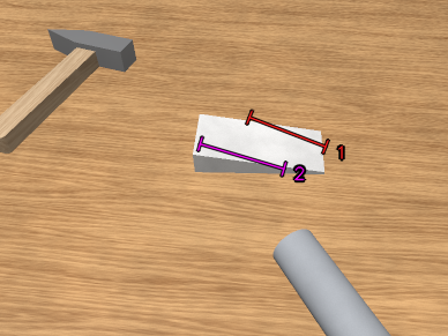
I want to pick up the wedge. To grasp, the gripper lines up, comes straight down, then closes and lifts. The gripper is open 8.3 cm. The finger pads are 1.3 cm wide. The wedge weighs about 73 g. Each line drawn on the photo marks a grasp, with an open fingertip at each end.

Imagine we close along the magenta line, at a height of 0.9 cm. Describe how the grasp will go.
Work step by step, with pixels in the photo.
Open fingertips: (200, 144) and (283, 168)
Way in: a finger hits the wedge at (198, 134).
Answer: A finger hits the wedge on the way in.
